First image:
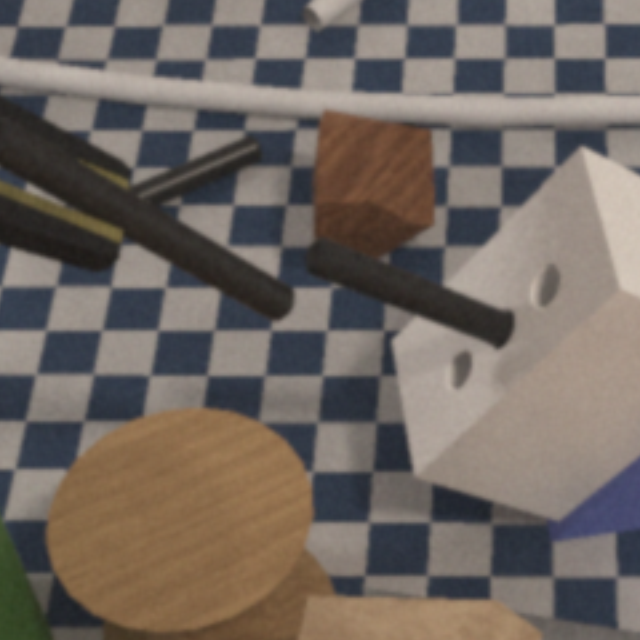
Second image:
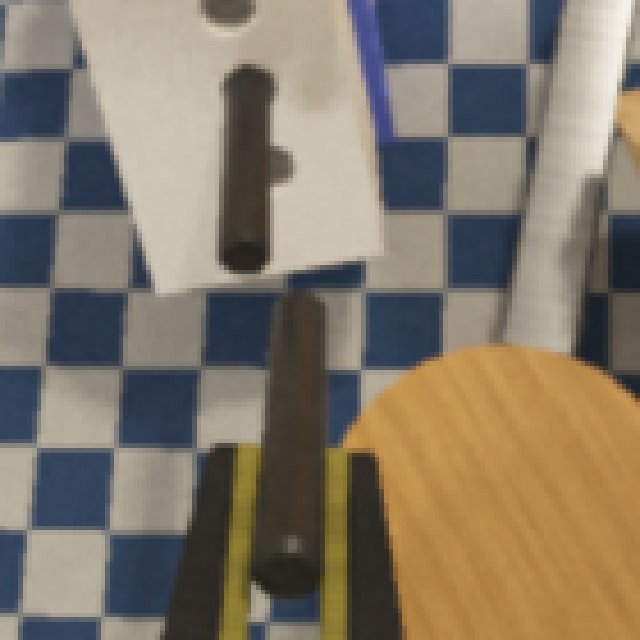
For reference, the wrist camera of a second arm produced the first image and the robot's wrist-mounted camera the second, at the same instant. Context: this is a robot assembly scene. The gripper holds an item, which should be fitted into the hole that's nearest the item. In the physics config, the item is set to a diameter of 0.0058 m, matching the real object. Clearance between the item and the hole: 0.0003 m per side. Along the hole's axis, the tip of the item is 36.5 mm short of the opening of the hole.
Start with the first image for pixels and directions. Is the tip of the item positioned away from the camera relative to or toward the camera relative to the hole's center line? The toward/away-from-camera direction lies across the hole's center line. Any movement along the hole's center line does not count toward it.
Toward
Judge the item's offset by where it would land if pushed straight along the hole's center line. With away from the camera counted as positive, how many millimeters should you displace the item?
6 mm
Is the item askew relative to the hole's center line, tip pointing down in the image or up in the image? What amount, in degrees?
Down, 8°
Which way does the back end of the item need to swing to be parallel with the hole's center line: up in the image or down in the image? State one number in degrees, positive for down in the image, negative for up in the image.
8
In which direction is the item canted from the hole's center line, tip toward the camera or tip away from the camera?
Away
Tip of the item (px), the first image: (285, 306)
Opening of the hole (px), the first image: (459, 369)
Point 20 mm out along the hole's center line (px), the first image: (359, 332)
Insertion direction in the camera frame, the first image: [0.78, 0.21, 0.60]
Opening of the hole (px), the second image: (268, 169)
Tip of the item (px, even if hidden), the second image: (299, 312)
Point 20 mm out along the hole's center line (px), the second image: (268, 260)
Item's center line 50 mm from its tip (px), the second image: (286, 573)
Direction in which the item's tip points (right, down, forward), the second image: [0.00, -0.30, 0.95]
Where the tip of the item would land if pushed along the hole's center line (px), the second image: (296, 137)
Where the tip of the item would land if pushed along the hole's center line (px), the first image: (476, 376)
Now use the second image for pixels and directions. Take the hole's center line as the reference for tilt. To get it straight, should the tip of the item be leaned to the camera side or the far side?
Lean it 12° to the camera side.
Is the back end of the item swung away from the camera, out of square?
No
